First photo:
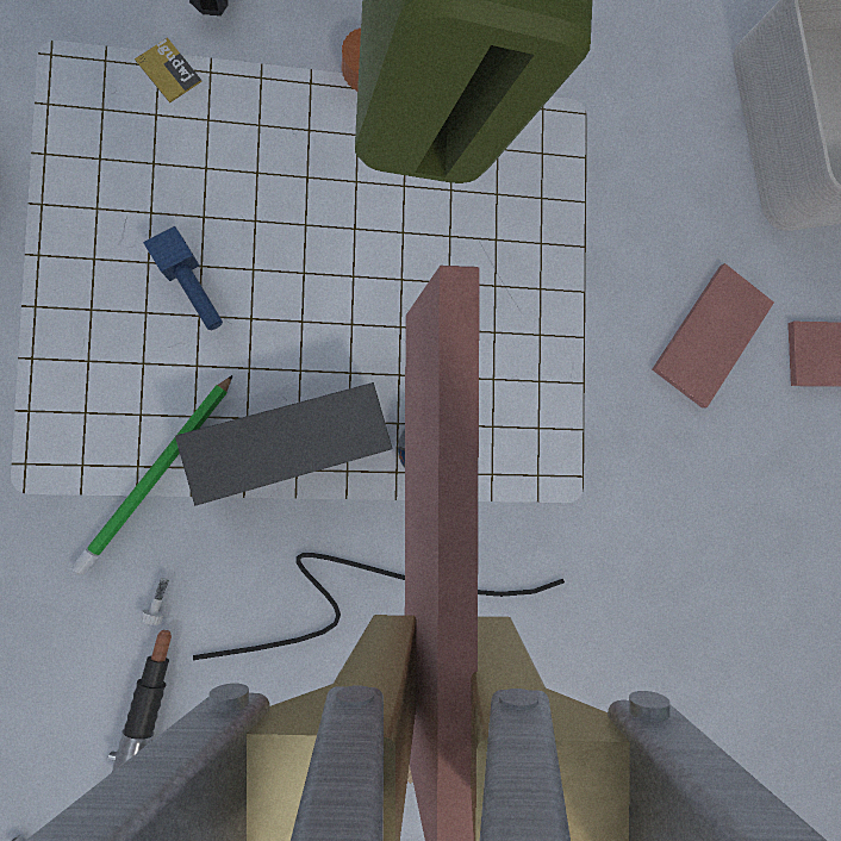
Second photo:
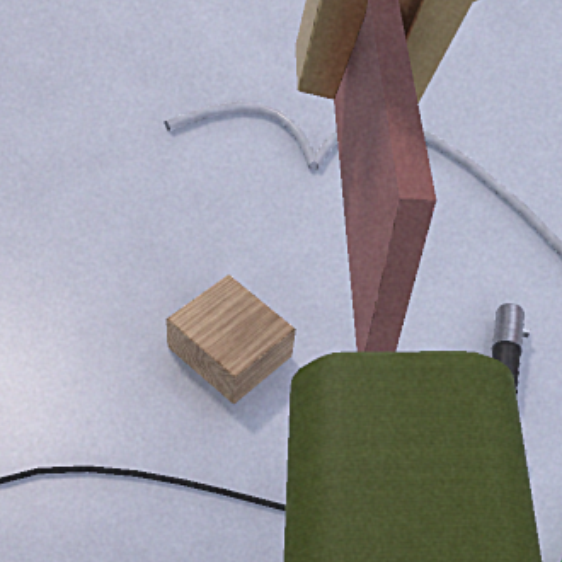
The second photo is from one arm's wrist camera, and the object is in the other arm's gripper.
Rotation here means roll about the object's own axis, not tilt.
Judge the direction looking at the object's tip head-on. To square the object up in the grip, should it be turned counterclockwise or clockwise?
Clockwise
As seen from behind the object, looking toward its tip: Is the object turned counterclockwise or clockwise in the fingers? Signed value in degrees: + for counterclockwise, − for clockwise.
-10
